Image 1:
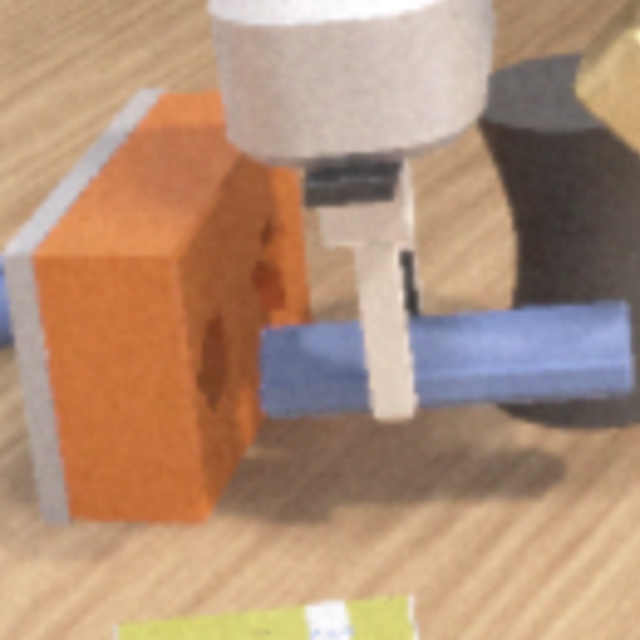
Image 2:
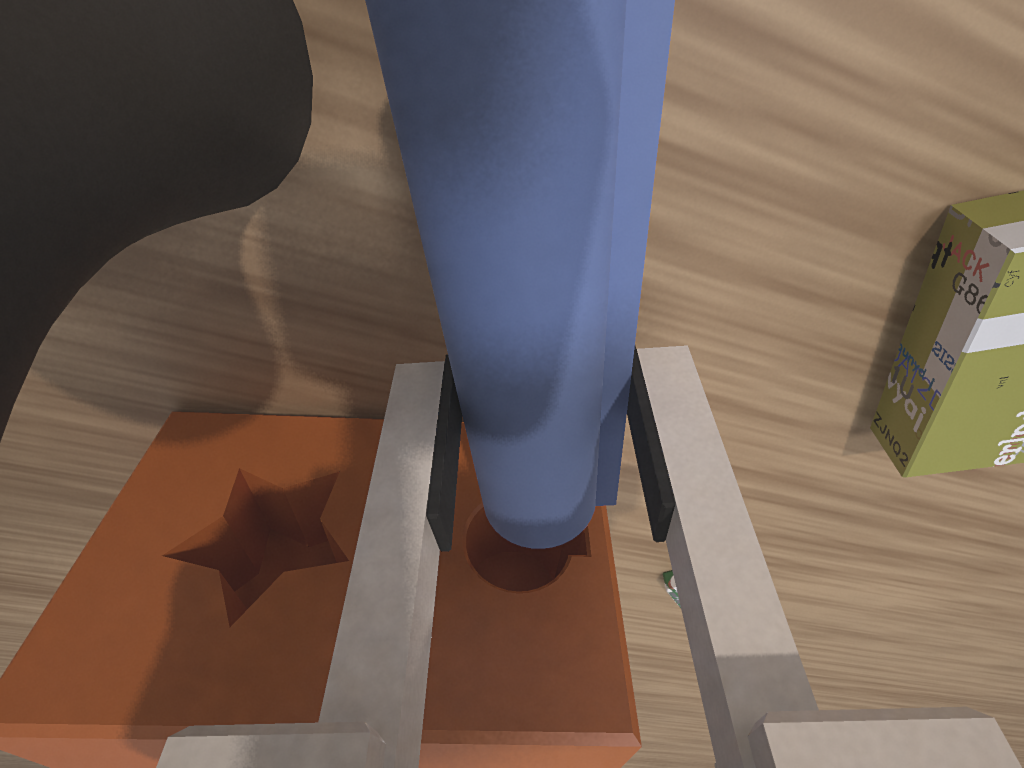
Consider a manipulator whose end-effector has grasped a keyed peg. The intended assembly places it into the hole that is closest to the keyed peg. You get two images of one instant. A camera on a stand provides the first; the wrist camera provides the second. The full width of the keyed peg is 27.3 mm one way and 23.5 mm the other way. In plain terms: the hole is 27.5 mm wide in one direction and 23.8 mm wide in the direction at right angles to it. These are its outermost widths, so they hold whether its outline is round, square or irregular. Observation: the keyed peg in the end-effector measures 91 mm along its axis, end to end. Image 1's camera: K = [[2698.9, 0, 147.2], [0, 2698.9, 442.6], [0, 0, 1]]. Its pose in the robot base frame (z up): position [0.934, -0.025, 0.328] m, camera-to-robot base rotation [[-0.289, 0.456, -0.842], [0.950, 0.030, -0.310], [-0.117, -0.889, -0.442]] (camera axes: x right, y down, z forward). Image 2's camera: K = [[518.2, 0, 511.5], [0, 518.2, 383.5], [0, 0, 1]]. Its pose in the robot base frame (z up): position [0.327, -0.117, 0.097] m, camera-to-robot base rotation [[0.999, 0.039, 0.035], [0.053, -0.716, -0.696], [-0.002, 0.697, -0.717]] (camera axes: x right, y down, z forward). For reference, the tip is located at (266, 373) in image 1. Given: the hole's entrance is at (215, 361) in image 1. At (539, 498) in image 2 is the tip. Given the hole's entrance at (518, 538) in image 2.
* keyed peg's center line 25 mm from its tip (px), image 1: (363, 366)
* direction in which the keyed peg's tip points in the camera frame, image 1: [-0.98, 0.06, 0.21]
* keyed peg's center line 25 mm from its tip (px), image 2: (533, 423)
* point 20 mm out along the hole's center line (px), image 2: (524, 488)
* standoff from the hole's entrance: 14.4 mm
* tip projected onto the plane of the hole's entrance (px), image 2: (533, 534)
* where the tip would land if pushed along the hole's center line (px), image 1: (212, 372)
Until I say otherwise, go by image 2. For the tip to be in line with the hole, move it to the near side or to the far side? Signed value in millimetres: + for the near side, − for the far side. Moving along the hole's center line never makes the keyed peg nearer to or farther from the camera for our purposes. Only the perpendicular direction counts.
+1.7
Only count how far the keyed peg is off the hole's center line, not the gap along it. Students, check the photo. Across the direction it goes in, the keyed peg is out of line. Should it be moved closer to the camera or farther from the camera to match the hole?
Closer
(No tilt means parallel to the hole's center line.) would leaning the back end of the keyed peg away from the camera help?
yes
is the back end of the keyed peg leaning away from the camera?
no
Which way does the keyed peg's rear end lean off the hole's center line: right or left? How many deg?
7° left
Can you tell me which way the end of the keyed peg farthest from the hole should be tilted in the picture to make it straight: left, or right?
Right
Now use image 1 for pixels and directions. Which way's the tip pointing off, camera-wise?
Toward the camera.
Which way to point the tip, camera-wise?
Away from the camera.
